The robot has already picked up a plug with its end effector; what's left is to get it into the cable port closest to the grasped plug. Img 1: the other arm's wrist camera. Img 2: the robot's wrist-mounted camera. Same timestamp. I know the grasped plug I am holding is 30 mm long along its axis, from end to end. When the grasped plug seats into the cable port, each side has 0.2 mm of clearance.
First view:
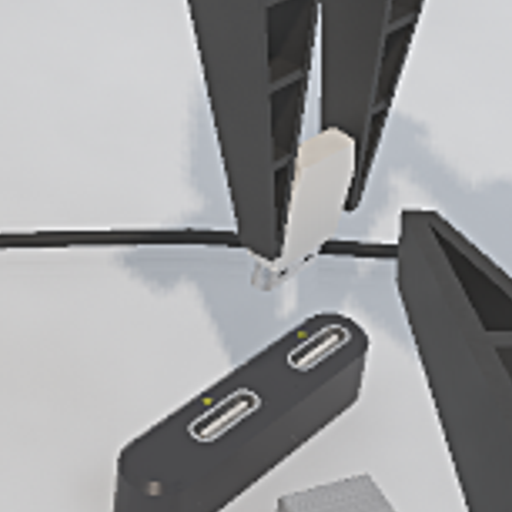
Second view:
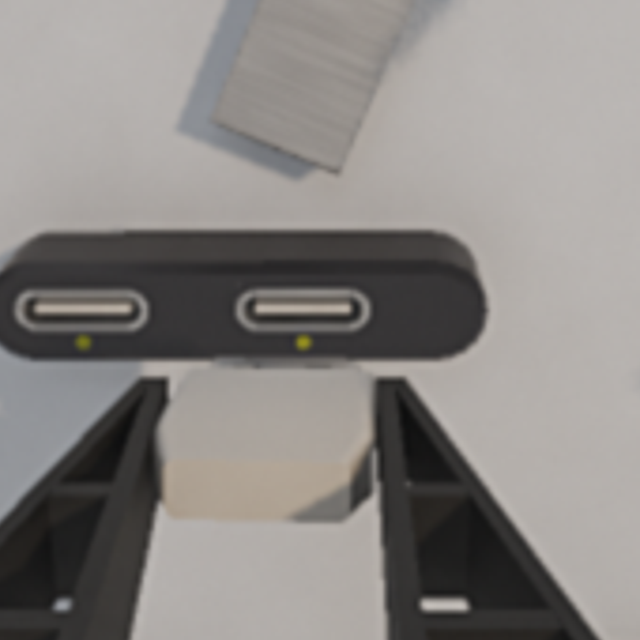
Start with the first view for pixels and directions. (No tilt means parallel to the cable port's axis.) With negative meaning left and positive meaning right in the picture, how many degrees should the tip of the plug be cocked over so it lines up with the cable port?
5.5°
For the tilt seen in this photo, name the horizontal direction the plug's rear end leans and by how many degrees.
Right, 5.5°
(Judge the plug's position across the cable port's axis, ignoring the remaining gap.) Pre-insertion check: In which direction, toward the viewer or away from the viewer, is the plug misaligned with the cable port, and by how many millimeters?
Toward the viewer, 5 mm
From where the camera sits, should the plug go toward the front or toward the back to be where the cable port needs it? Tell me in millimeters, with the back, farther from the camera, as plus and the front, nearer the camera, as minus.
+5 mm
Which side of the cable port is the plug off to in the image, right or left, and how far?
Right, 8 mm
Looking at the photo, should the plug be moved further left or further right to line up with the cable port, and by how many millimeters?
Further left, 8 mm
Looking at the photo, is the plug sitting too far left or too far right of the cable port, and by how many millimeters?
Too far right, 8 mm
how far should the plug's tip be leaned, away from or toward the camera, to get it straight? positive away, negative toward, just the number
-2.0°
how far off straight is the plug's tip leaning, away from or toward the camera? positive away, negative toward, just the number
+2.0°
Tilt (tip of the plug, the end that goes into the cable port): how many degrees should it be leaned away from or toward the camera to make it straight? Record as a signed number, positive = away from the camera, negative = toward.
-2.0°
